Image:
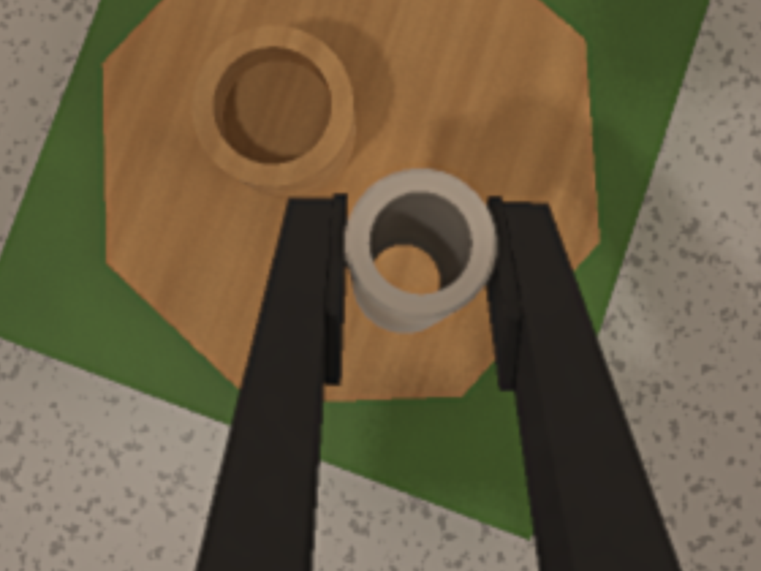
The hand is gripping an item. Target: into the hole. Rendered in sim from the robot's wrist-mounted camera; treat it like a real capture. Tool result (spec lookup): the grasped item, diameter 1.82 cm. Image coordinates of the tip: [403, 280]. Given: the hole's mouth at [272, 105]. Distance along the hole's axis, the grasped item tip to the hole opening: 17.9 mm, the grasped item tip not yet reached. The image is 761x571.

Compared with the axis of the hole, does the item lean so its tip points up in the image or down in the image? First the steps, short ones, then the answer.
Tip at [403, 280]
50 mm back along its center line: [415, 254]
If it were straight, that would be at [415, 287]
The difference has a component of 32.6 px up in the image
At about 7.59 px/mm, that's 32.6 / 7.59 = 4.3 mm
Its upper end leans asin(4.3 / 50) = 5° that way, so its tip points down in the image
So: down
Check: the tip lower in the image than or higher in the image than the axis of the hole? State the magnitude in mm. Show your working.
Tip at [403, 280], hole at [272, 105]
Gap along the axis ≈ 17.9 mm
Pushed straight in, it lands at [401, 279]
Its miss has a component of 174.4 px down in the image
Scale that way ≈ 5.16 px/mm
Offset = 174.4 / 5.16 = 33.8 mm
So: lower, 33.8 mm
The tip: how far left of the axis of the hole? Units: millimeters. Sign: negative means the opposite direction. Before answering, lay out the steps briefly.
Tip at [403, 280], hole at [272, 105]
Gap along the axis ≈ 17.9 mm
Pushed straight in, it lands at [401, 279]
Its miss has a component of 128.4 px right
Scale that way ≈ 5.16 px/mm
Offset = 128.4 / 5.16 = 24.9 mm
So: -24.9
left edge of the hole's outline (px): [213, 105]
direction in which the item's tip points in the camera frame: [0.04, 0.21, 0.98]
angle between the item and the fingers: 40 deg
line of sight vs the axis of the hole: 9 deg
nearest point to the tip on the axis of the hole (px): [264, 91]
